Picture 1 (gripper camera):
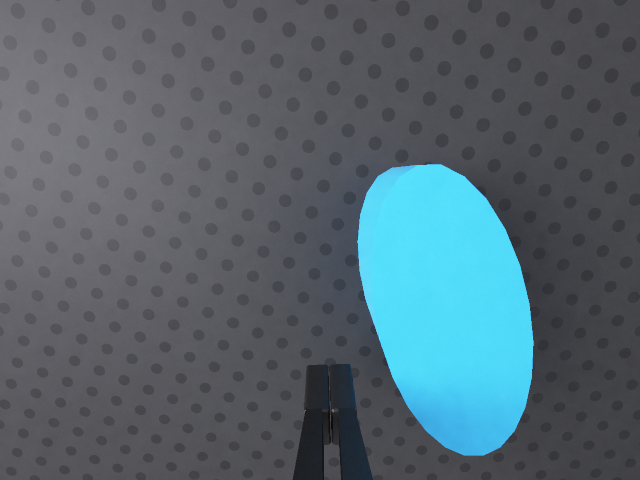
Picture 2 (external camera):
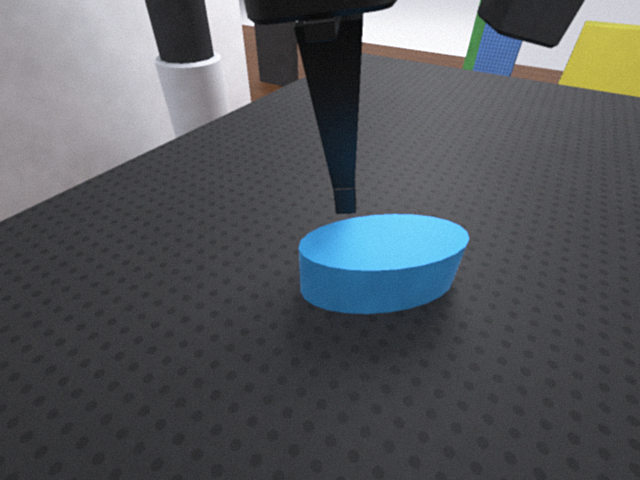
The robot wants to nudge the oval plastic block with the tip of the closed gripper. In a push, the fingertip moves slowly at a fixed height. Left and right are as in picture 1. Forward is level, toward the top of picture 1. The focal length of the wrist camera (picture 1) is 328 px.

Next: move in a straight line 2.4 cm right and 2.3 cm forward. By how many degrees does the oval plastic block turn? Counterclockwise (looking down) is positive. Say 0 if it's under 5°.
-19

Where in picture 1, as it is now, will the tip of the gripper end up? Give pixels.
(410, 311)

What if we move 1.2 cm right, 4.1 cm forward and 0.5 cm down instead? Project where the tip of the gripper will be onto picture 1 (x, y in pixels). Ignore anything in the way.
(369, 248)

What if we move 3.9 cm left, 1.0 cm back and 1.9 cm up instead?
(180, 459)

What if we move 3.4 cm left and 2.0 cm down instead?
(237, 347)

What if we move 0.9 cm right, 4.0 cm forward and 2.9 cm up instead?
(376, 290)

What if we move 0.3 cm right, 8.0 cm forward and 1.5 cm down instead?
(338, 120)
